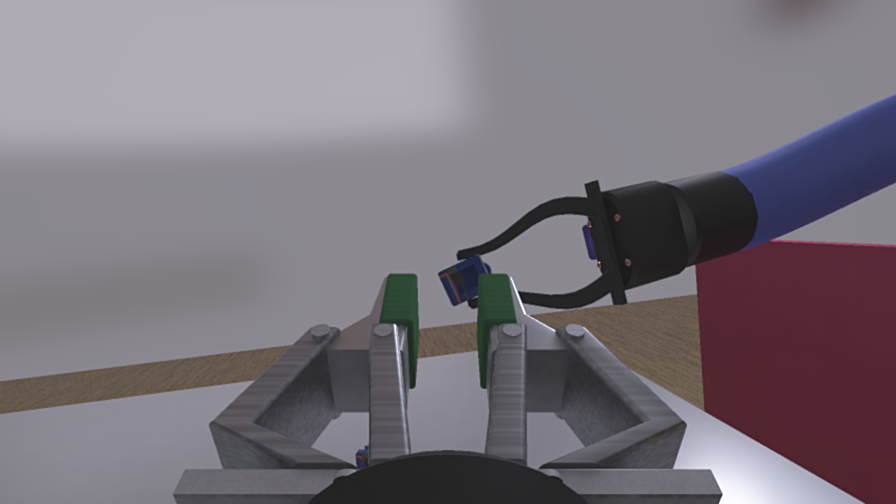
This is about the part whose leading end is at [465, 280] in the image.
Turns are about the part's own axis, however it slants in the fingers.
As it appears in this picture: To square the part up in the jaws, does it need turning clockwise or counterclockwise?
Clockwise

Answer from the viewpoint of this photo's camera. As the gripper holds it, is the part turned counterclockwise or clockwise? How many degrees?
Counterclockwise, 11.8°

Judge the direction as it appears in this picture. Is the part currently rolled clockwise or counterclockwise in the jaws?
Counterclockwise

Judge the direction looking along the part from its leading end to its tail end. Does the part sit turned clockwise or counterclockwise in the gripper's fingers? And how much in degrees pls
Counterclockwise, 11.8°
